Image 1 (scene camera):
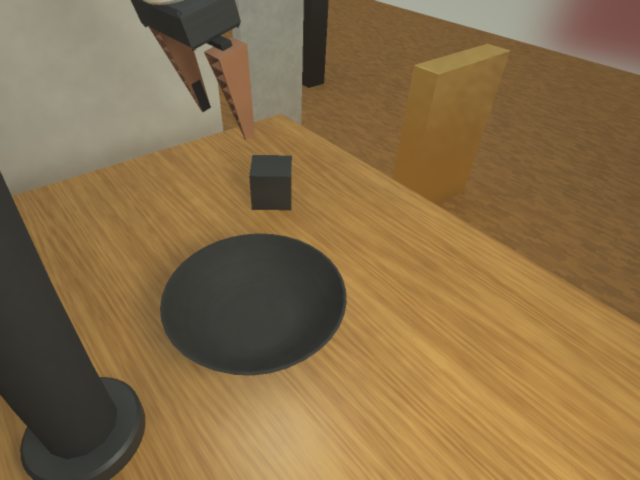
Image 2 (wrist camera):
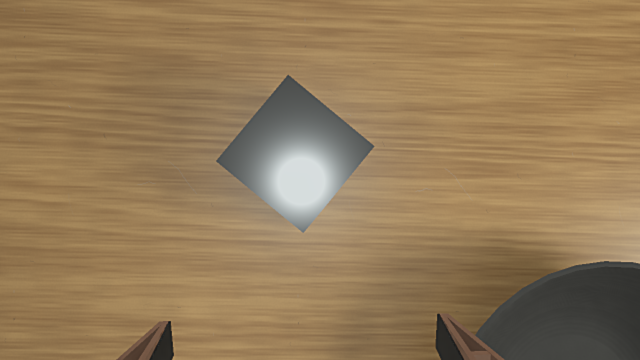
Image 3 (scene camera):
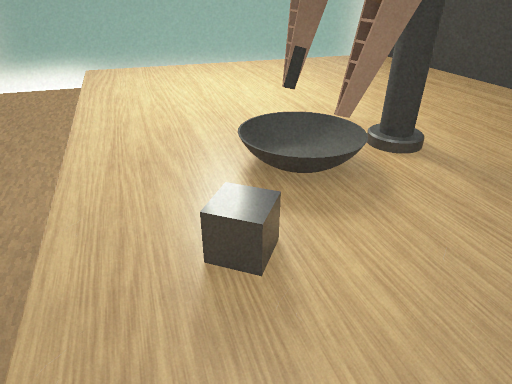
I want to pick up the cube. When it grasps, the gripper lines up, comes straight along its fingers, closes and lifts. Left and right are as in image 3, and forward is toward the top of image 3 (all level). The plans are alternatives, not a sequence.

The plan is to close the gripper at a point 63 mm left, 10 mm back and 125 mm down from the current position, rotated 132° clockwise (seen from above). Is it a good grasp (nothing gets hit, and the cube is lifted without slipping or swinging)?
Yes.

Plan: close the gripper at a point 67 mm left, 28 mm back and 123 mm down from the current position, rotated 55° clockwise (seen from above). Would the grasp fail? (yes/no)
no

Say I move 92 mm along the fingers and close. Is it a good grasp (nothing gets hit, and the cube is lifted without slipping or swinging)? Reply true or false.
false

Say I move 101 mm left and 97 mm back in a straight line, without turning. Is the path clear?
Yes.

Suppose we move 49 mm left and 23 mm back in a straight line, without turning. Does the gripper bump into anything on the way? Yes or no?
No

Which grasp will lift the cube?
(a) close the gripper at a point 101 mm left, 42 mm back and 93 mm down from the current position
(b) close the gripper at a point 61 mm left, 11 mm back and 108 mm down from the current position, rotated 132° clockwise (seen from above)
(b)

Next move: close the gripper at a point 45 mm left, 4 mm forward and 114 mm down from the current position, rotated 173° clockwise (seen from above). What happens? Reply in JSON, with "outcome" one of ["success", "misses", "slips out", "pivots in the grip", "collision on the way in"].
{"outcome": "collision on the way in"}

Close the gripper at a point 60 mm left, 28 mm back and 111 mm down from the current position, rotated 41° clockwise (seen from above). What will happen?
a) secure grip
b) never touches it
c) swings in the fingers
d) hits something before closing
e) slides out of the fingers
a

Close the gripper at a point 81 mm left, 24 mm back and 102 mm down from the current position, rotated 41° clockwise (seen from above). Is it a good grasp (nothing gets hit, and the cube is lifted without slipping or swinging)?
Yes.

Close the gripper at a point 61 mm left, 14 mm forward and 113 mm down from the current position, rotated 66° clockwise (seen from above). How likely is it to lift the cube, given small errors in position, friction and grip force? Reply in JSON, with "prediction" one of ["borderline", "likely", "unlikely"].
{"prediction": "unlikely"}

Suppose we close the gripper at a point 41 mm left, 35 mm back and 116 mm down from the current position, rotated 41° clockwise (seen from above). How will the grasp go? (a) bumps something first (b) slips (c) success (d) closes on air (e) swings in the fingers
c

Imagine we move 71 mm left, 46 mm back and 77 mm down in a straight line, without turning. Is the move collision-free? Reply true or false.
true
